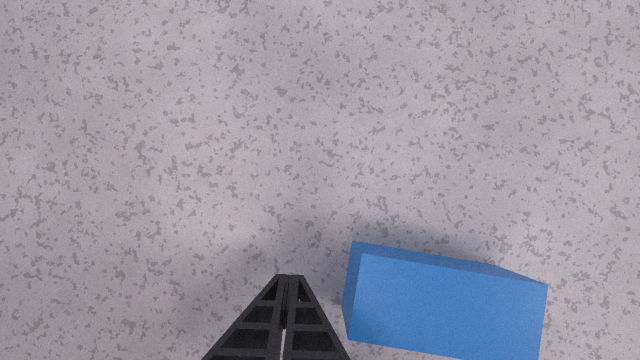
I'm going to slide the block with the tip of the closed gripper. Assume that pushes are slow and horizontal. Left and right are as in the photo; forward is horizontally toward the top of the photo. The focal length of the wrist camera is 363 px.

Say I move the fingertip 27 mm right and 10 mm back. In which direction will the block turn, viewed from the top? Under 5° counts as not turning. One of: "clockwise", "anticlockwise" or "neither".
anticlockwise
